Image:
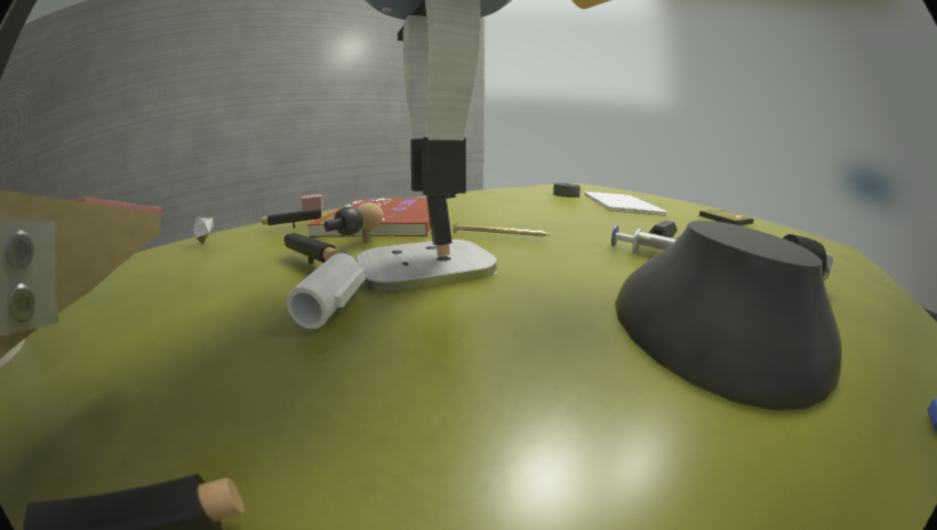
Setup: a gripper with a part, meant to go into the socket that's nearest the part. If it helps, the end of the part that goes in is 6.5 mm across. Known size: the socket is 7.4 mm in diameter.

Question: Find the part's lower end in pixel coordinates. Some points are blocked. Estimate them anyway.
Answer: (444, 255)

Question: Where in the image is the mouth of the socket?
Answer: (443, 258)

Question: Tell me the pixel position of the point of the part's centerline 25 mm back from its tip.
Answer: (437, 203)

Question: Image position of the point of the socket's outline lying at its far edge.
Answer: (443, 256)

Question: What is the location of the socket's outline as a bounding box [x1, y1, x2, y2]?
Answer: [435, 256, 451, 261]

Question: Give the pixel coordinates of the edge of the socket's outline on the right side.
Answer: (451, 258)

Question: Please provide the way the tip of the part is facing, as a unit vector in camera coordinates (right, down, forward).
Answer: [0.12, 0.97, 0.20]

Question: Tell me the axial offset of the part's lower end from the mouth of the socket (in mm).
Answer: 1.3 mm

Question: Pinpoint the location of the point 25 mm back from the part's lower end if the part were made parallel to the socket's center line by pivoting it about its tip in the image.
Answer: (443, 203)

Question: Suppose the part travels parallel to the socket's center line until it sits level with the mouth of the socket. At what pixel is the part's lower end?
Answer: (444, 257)

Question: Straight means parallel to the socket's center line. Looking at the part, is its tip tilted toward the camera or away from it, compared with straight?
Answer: toward

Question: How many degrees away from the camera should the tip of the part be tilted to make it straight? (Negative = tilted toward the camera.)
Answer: 8.9°

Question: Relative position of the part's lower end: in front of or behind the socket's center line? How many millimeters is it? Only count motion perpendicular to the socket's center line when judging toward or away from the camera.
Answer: Behind, 1.4 mm

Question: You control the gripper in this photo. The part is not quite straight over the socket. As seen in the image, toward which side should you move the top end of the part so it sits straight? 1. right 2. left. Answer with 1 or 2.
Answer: 1

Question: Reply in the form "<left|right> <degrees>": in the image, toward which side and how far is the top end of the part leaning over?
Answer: left 6.6
